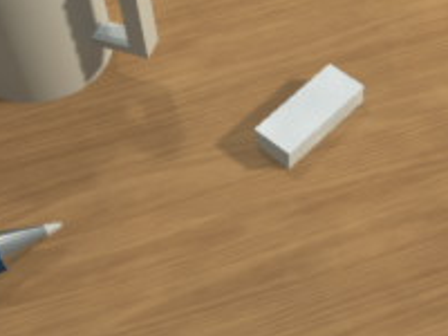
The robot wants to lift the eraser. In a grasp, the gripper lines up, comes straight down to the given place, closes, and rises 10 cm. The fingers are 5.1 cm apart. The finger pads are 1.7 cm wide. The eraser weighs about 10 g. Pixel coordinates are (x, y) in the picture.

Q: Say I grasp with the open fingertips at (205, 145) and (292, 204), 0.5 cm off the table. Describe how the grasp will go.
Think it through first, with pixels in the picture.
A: Way in: clear.
Between the pads: nothing. They close 0.8 cm to the side of it.
Answer: The fingers miss it, and close on air.
